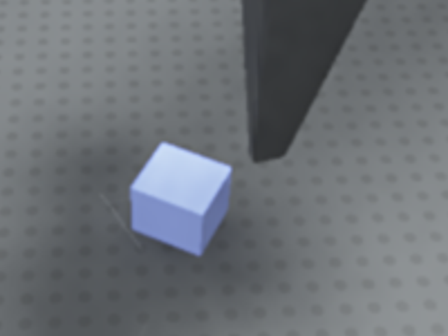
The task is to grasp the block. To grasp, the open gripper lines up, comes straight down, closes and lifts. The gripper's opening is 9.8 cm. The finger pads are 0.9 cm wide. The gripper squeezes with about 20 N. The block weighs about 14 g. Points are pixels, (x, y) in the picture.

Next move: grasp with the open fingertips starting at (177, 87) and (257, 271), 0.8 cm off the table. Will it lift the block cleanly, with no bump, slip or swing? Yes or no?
No
